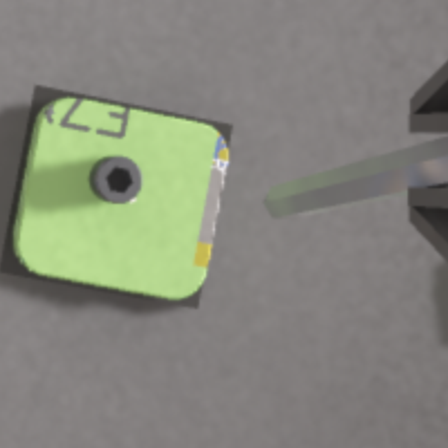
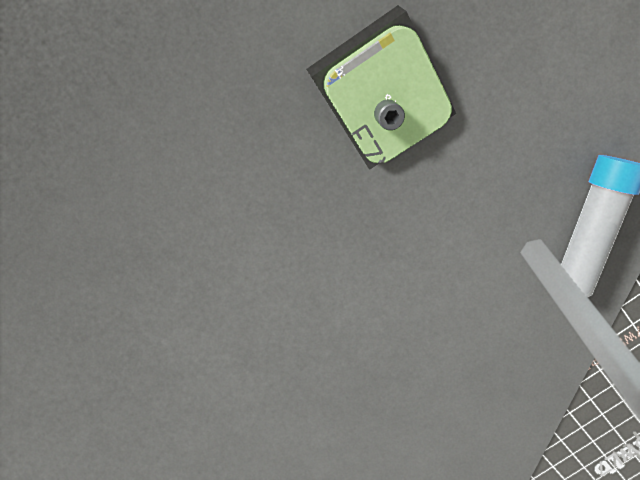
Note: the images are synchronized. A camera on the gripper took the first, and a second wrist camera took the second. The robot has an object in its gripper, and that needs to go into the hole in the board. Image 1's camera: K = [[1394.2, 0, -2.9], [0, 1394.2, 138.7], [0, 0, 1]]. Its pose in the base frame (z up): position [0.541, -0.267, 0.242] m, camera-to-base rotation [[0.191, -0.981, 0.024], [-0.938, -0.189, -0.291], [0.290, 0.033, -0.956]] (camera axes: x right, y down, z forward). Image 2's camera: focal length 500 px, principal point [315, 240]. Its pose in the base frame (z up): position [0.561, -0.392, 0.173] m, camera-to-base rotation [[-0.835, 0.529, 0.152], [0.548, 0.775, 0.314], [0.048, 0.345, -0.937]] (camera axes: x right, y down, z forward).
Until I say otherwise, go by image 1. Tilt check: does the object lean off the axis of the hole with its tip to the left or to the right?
Right

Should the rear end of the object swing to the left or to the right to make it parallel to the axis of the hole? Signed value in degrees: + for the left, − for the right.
-2.1

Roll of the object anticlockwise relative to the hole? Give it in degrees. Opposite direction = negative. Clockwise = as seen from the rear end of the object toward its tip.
10.4

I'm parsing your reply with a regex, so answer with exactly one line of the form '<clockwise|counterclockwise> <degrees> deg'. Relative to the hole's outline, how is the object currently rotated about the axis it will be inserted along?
counterclockwise 10.4 deg

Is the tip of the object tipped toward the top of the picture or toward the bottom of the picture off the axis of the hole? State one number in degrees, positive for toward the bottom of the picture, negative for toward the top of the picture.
6.8

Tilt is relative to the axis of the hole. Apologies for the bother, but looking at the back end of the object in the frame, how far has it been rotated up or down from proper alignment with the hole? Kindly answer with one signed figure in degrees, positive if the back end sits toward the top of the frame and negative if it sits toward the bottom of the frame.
+6.8°

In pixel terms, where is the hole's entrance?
[119, 180]

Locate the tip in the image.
[280, 202]

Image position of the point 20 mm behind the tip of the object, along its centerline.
[338, 188]

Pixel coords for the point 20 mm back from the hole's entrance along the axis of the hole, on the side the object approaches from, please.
[146, 183]

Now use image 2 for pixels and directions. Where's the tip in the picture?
[532, 248]

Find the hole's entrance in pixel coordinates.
[392, 117]

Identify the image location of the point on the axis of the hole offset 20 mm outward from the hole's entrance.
[411, 135]

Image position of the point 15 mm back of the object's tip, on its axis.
[579, 310]

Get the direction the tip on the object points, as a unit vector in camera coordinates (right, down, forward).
[-0.08, -0.56, 0.82]

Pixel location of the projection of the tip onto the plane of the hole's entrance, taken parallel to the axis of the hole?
[392, 117]

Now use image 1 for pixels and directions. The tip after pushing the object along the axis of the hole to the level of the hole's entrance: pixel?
[119, 180]
